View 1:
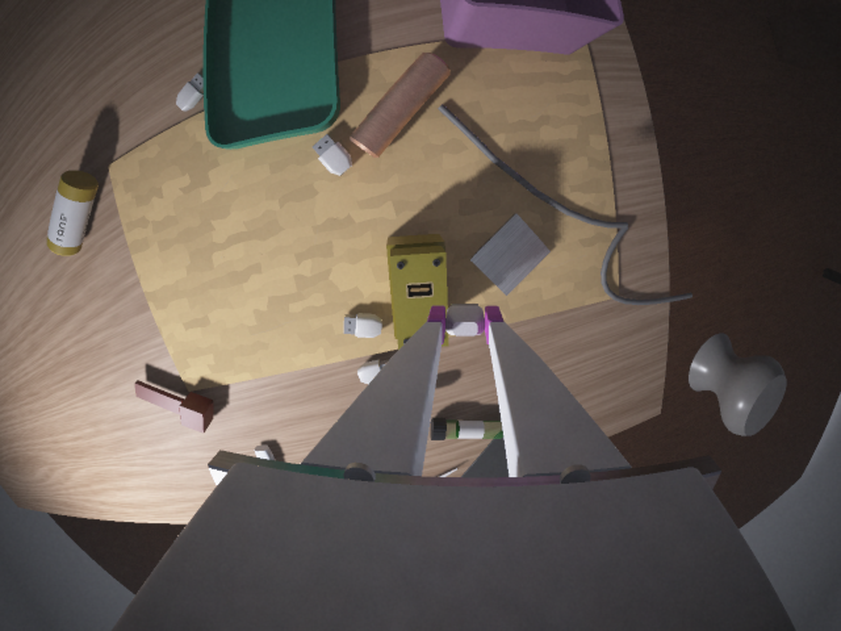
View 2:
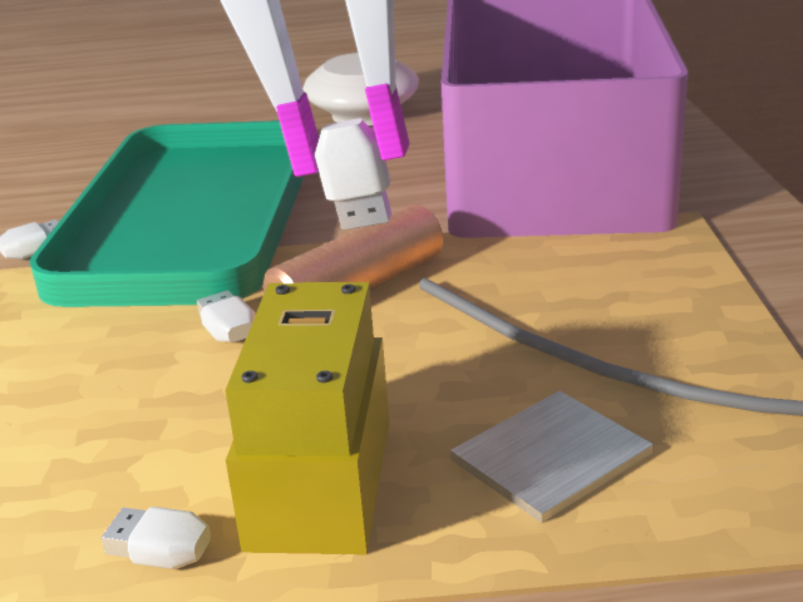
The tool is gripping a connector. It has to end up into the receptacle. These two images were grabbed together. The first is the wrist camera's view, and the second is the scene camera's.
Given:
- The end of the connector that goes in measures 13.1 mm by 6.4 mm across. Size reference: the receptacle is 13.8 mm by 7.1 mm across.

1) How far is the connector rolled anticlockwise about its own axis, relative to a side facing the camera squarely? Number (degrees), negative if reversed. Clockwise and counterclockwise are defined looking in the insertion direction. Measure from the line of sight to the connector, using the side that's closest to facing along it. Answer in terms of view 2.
-14
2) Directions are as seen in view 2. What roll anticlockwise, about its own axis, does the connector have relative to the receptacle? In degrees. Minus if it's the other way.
-1
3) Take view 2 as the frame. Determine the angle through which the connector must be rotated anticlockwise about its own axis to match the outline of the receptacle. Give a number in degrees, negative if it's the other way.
1
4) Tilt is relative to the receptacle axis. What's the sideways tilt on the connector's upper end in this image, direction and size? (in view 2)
Left, 9°
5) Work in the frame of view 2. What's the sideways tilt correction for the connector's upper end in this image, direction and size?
Right, 9°
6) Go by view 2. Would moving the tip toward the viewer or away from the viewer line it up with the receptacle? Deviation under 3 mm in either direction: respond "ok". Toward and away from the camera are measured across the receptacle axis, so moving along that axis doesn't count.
Away
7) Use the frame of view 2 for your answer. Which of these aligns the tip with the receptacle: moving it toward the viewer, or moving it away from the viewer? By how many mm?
Away, 5.8 mm
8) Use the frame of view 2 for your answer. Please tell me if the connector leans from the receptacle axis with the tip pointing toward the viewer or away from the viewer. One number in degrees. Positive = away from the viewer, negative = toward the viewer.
-6
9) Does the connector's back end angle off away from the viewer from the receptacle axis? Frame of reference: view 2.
Yes
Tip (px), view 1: [464, 310]
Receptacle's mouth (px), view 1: [419, 290]
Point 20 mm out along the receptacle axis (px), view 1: [422, 301]
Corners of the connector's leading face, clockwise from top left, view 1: [451, 303], [478, 303], [477, 316], [451, 316]
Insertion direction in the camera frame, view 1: [-0.08, -0.37, 0.93]
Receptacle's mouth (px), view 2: [306, 317]
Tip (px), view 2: [367, 222]
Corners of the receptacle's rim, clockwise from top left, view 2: [285, 311], [332, 311], [328, 323], [280, 324]
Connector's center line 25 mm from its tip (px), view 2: [344, 134]
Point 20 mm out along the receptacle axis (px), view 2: [299, 256]
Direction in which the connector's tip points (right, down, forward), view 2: [0.22, 0.89, 0.40]
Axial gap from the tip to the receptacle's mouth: 31.0 mm
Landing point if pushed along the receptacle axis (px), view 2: [375, 320]
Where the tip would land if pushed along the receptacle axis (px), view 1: [455, 291]
